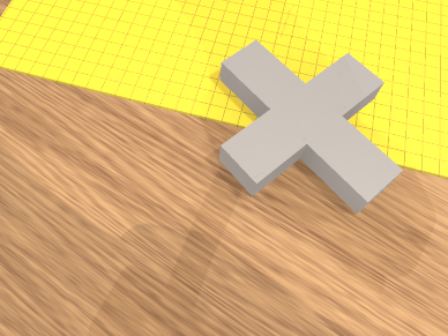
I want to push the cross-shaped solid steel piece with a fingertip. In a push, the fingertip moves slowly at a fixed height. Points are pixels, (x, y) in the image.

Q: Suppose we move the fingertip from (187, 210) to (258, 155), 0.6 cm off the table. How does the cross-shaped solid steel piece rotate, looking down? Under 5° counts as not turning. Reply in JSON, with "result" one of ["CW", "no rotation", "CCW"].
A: {"result": "no rotation"}
